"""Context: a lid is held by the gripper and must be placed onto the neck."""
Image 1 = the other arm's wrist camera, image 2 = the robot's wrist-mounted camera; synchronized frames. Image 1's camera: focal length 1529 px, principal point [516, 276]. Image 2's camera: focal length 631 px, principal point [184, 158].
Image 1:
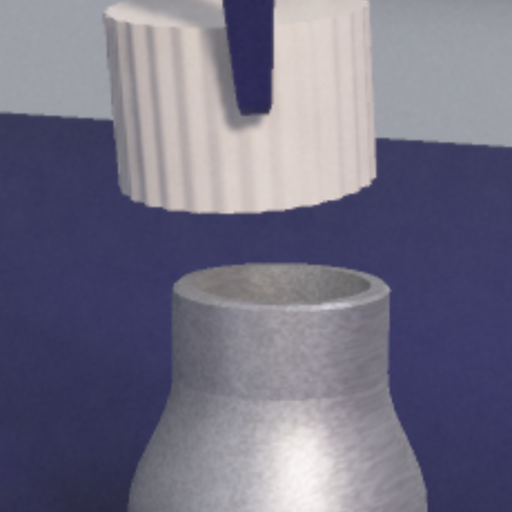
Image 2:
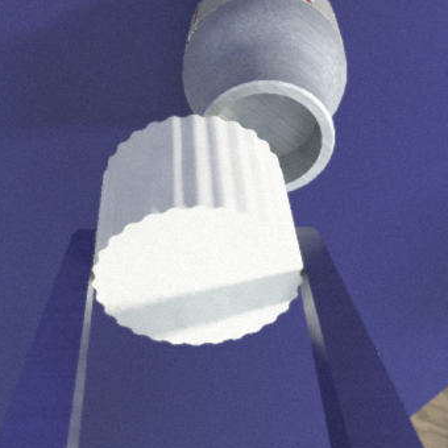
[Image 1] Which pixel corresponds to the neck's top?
[282, 283]
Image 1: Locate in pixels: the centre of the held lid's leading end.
[249, 177]
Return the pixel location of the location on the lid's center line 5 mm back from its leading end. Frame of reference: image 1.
[247, 147]
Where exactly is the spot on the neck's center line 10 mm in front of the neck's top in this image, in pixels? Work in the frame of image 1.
[283, 217]
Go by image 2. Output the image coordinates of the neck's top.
[265, 142]
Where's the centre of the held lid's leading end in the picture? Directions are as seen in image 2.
[192, 187]
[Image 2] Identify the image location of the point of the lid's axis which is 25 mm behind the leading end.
[197, 274]
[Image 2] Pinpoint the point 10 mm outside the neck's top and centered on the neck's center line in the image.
[265, 167]
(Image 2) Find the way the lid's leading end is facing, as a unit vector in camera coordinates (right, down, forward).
[-0.02, -0.63, 0.78]
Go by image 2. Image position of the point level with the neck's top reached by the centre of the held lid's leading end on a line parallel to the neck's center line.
[197, 153]
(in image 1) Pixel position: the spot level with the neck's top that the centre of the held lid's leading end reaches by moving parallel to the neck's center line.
[249, 262]
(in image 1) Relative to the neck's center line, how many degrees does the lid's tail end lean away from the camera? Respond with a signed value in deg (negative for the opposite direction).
-6.9
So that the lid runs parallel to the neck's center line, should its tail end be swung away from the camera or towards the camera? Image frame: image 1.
Away
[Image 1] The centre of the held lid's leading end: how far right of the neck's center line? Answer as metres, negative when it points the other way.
-0.0052
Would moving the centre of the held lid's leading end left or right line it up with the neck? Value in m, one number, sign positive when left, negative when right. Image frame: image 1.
-0.0052
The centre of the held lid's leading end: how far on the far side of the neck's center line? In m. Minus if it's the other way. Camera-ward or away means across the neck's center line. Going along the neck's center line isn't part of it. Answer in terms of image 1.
0.0156
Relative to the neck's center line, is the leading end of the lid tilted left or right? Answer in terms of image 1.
Right
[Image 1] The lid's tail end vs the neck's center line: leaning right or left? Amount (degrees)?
Left, 4.2°
